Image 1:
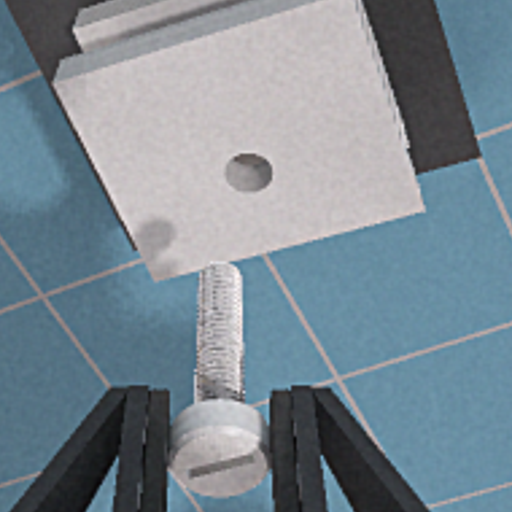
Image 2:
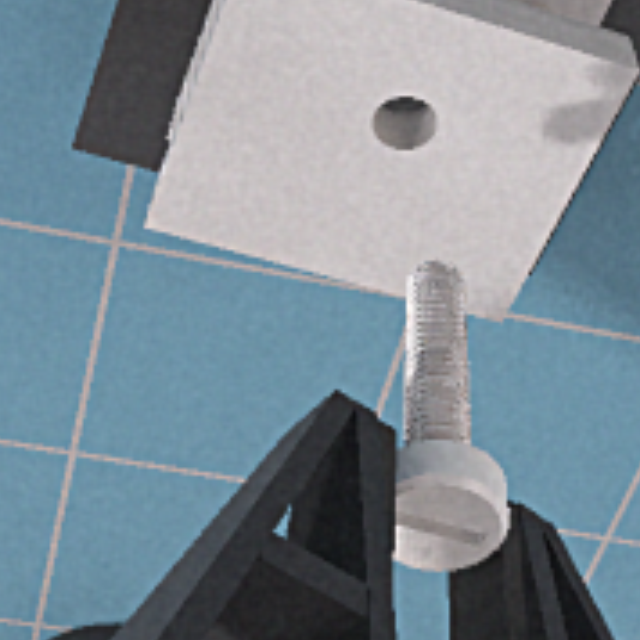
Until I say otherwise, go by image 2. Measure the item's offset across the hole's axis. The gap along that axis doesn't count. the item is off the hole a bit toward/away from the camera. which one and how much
away, 1.7 mm
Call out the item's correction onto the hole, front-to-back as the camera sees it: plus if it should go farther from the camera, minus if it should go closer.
-1.7 mm
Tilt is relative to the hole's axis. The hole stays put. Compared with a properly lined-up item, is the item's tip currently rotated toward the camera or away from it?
The tip is rotated 1.5° away from the camera.
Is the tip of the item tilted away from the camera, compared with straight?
Yes
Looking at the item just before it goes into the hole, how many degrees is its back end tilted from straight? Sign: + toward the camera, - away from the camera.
+1.5°
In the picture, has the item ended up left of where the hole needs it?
No
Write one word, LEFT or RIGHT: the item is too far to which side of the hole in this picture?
RIGHT
